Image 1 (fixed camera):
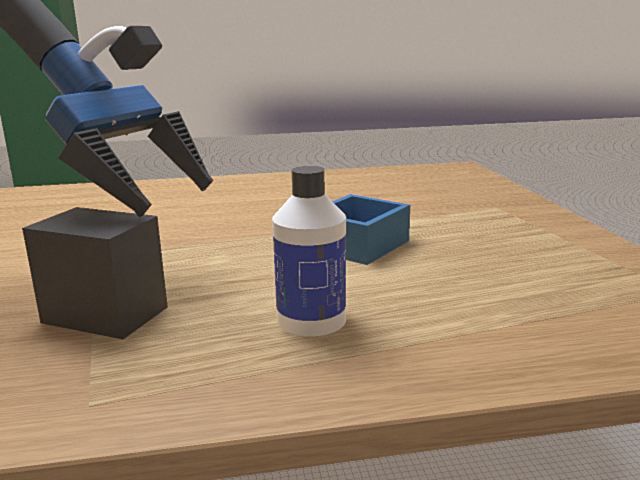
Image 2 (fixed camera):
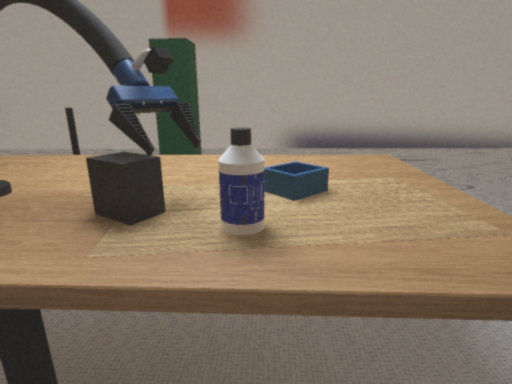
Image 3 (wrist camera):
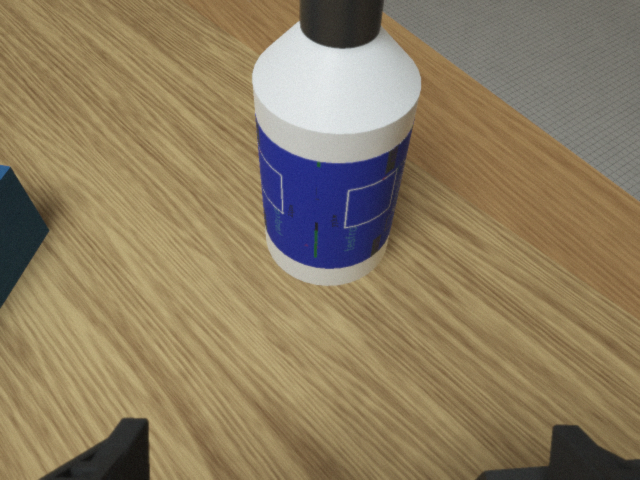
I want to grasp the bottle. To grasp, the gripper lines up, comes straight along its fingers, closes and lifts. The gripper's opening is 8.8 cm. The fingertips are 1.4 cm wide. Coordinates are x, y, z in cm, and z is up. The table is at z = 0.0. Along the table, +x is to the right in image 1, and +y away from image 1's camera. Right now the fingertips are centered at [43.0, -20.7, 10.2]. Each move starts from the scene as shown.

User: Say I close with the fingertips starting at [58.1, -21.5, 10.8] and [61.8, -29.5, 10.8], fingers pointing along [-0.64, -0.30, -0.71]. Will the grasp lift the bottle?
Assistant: No

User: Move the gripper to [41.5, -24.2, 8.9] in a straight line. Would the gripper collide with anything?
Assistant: Yes.

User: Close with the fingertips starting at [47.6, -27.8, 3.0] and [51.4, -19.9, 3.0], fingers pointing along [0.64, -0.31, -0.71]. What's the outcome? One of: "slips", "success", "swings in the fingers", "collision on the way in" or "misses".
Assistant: collision on the way in

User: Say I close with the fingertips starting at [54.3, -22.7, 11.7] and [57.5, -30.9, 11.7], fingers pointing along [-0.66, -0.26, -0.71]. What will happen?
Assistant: It's held firmly, and lifts cleanly.

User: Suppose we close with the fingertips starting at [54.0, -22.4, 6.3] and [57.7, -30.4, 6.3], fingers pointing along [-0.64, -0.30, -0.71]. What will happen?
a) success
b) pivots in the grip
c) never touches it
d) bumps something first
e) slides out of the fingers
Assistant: a

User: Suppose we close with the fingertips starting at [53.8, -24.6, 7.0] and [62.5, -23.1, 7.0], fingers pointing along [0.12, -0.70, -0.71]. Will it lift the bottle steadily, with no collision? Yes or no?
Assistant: No

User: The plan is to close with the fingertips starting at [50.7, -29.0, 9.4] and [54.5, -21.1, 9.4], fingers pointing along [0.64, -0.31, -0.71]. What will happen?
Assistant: It slips out as the fingers close.

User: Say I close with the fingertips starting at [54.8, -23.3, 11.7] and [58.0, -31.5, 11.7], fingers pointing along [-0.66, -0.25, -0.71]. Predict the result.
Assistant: It's held firmly, and lifts cleanly.

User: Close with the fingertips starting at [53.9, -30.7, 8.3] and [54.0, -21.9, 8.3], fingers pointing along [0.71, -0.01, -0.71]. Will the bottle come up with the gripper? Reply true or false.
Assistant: true

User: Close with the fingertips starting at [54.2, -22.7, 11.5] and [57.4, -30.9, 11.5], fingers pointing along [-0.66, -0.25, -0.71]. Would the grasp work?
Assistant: Yes.
